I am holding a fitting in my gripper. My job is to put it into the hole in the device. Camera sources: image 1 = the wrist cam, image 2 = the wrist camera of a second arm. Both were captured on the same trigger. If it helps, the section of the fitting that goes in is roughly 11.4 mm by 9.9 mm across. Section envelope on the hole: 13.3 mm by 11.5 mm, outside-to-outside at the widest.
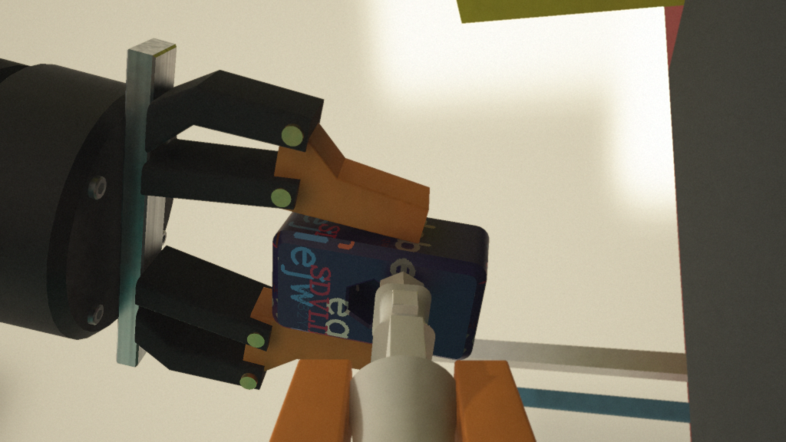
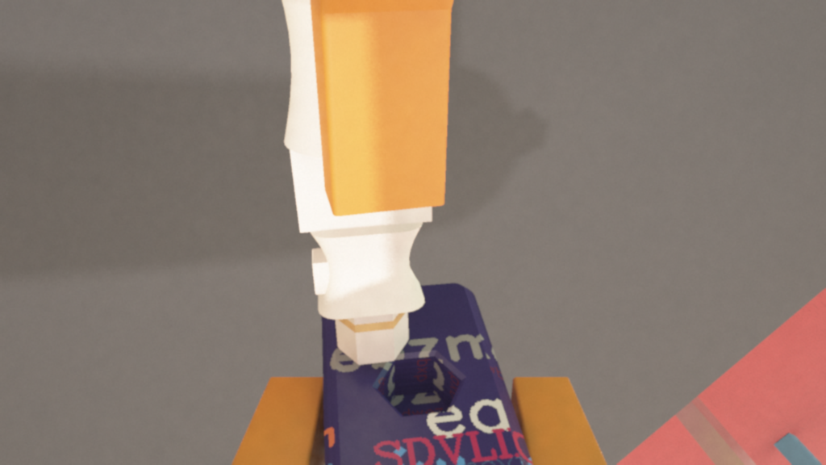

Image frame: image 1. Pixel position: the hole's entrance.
(371, 304)
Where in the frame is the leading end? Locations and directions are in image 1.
(400, 291)
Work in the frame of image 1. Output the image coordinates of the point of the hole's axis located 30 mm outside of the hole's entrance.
(339, 392)
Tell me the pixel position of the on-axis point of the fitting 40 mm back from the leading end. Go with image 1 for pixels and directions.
(403, 424)
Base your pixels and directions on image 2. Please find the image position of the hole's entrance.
(419, 381)
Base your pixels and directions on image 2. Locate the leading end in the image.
(373, 345)
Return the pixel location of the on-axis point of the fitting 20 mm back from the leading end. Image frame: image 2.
(366, 232)
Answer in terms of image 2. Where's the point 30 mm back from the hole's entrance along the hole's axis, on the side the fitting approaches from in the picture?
(423, 218)
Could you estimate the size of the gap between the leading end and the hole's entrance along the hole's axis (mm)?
2.0 mm
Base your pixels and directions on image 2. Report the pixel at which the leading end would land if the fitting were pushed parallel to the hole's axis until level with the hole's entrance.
(374, 354)
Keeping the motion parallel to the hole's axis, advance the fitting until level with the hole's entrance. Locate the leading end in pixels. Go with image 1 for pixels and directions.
(402, 286)
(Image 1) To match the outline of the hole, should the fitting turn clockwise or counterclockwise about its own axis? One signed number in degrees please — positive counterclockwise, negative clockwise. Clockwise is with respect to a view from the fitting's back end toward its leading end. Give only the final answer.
-1
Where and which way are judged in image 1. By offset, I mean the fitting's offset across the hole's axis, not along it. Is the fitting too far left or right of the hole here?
right
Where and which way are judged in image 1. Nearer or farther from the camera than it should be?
nearer
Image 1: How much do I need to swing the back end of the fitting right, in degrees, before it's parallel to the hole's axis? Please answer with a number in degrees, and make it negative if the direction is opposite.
-9
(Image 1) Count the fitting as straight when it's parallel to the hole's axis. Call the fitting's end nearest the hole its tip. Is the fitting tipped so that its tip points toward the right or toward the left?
Its tip points toward the left.
